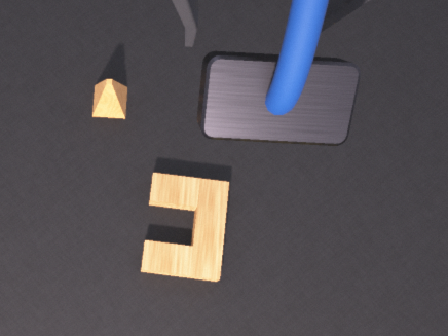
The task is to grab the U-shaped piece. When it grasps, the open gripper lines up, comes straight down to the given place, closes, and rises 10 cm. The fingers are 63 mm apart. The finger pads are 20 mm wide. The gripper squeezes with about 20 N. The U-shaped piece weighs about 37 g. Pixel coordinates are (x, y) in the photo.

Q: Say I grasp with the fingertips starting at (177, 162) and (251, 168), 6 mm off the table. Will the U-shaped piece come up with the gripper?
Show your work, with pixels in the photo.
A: Way in: clear.
Between the pads: nothing. They close 4 mm to the side of it.
Answer: No
